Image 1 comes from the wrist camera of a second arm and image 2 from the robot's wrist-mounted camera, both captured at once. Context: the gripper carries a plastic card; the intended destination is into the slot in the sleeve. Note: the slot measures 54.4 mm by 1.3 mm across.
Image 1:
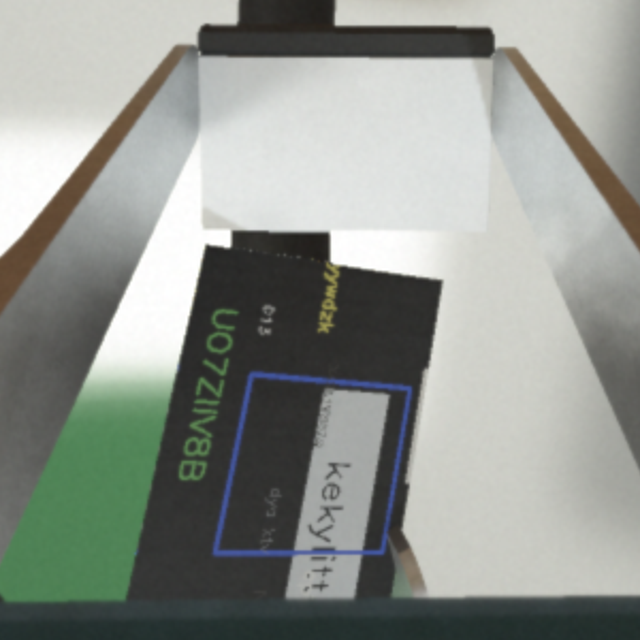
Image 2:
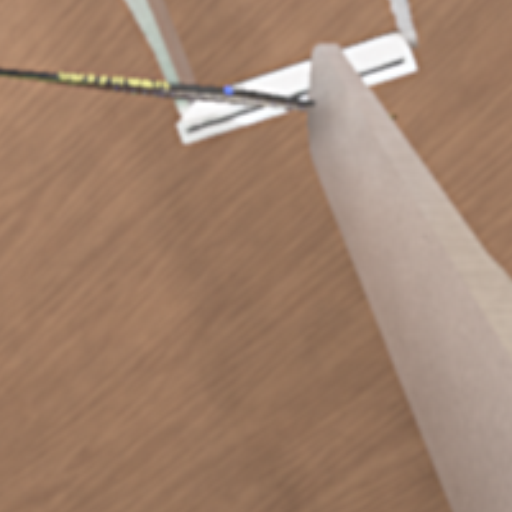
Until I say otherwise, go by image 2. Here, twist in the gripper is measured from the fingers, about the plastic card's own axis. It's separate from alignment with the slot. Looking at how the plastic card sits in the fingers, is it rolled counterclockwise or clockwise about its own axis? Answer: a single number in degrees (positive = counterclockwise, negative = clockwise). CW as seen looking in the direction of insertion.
-6

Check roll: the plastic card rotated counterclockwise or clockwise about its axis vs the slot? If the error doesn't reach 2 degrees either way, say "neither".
clockwise

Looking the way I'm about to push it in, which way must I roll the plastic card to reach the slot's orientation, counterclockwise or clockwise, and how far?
Counterclockwise, 22°.

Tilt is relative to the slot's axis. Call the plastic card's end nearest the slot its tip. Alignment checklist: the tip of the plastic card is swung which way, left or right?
right

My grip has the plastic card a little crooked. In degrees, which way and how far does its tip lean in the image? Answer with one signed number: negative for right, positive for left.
-16°

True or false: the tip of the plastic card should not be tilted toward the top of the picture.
False

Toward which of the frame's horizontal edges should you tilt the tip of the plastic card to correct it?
Toward the top edge

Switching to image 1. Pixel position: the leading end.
[331, 262]

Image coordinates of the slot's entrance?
[345, 226]

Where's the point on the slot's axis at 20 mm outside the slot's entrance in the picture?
[344, 318]

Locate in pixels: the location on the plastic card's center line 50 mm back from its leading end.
[281, 521]

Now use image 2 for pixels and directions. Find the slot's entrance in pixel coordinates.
[293, 97]

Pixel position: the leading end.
[280, 107]

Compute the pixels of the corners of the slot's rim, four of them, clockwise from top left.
[190, 127], [399, 60], [401, 65], [192, 132]

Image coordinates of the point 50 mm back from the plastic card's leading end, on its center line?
[188, 93]

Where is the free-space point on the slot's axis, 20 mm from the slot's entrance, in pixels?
[288, 114]

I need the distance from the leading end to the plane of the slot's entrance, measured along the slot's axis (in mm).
7.8 mm

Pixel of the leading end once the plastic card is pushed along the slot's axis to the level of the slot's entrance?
[282, 100]

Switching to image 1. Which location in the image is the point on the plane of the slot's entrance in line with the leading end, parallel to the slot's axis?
[331, 226]

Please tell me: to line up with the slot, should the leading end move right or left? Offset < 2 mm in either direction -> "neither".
right
